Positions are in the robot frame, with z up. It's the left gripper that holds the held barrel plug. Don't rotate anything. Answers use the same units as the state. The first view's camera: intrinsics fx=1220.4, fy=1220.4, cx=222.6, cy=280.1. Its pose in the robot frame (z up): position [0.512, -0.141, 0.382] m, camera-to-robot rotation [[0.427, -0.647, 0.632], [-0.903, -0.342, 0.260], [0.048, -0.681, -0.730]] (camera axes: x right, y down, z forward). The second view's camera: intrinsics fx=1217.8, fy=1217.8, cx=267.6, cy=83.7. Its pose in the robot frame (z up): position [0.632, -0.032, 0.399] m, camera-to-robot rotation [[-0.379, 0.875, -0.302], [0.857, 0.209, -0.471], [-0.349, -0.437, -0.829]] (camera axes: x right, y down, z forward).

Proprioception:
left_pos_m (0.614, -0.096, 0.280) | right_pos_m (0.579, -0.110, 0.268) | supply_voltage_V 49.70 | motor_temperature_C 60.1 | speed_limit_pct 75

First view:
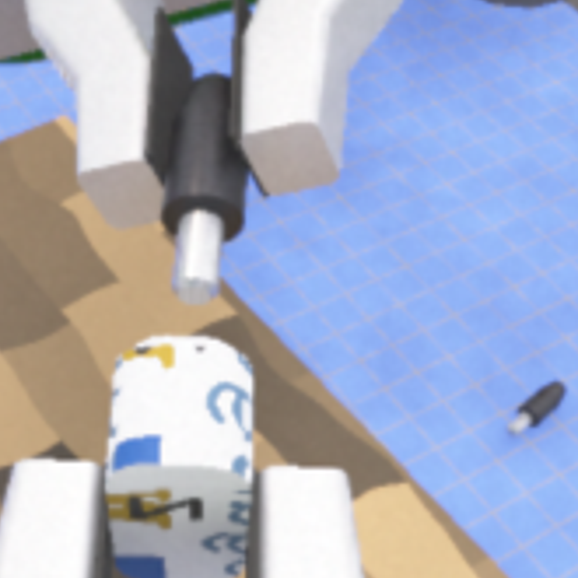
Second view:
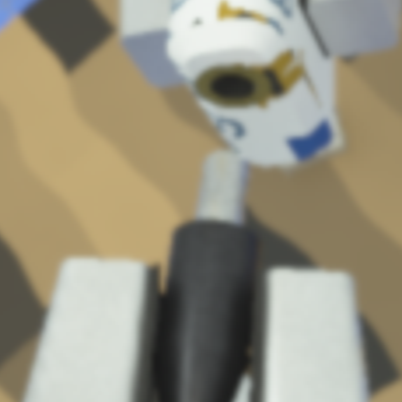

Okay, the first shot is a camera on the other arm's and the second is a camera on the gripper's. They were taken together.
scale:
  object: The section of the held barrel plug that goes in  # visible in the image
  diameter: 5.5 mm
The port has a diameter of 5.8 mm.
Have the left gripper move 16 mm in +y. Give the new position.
(0.614, -0.080, 0.280)

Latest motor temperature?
60.1 C

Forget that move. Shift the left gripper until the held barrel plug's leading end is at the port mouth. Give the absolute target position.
(0.605, -0.100, 0.278)
